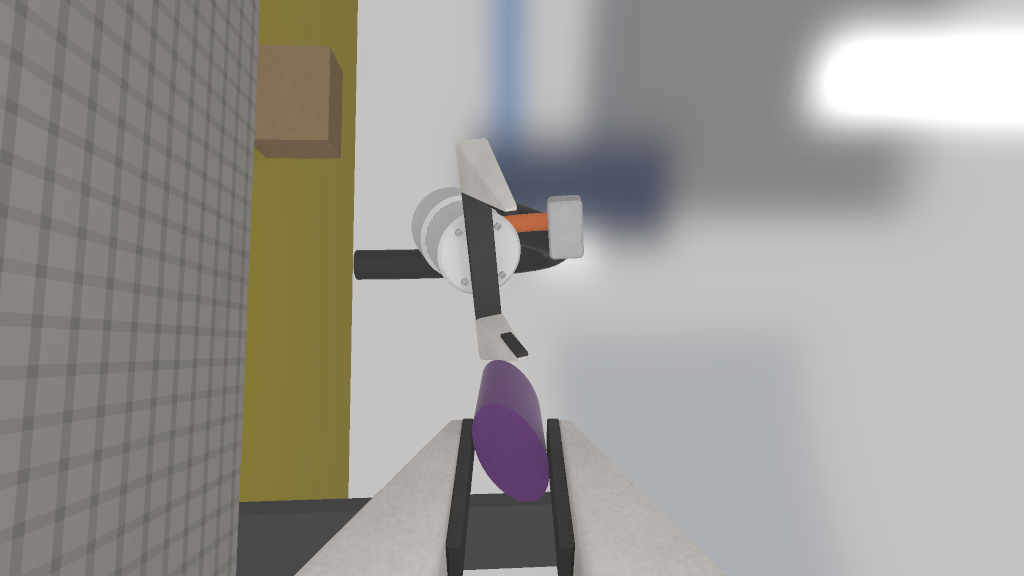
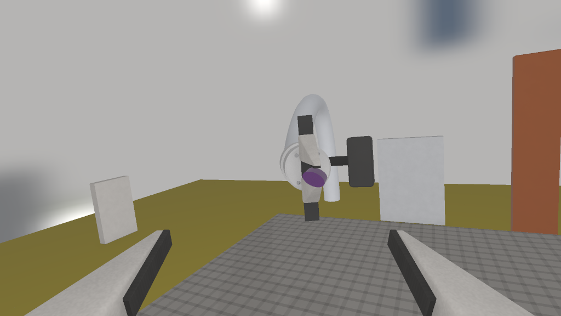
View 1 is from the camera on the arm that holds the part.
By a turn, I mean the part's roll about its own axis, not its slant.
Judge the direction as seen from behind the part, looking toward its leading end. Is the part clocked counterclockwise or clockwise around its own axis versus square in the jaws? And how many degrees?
28.2° counterclockwise
